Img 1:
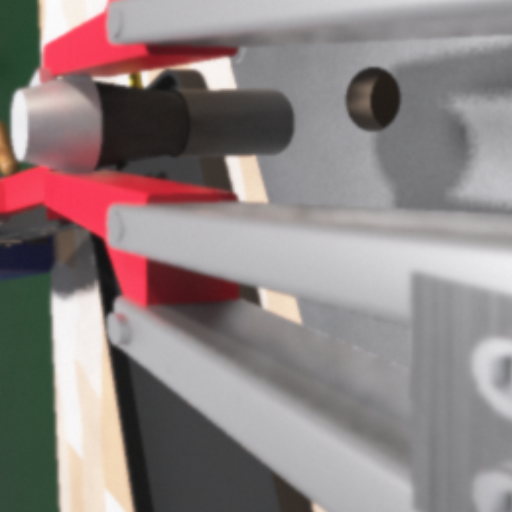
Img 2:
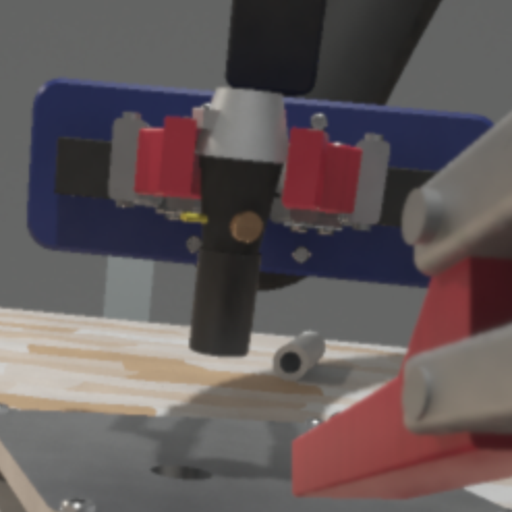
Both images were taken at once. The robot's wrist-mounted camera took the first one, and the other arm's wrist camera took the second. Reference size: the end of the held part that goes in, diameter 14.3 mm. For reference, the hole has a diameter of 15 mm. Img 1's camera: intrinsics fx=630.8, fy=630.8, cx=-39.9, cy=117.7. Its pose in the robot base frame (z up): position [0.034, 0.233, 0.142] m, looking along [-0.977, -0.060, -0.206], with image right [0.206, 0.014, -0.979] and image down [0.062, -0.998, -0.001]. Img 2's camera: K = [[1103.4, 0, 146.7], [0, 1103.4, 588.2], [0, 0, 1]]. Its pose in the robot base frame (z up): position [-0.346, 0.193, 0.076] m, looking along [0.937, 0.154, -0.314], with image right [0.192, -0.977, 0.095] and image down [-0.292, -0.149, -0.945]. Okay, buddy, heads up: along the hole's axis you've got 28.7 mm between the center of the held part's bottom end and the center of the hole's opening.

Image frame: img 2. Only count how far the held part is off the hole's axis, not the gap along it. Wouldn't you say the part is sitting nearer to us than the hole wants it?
No
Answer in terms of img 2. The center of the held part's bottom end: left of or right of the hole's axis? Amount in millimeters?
5.5 mm right
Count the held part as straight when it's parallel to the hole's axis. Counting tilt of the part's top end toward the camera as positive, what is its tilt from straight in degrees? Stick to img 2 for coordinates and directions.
4°
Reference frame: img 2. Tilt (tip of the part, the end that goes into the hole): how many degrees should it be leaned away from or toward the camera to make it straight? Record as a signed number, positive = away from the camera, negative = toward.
-4°
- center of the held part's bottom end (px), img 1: (273, 122)
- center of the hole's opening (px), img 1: (371, 99)
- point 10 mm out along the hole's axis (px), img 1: (334, 99)
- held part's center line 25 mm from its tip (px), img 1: (163, 123)
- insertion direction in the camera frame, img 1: [0.98, 0.00, 0.21]
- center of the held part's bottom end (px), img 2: (218, 351)
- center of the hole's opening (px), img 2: (181, 472)
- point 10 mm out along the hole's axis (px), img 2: (186, 431)
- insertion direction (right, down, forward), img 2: [-0.09, 0.94, 0.31]
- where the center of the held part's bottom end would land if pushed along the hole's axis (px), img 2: (204, 471)
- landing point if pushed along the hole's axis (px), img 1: (386, 122)
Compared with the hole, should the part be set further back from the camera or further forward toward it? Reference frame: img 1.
Further back
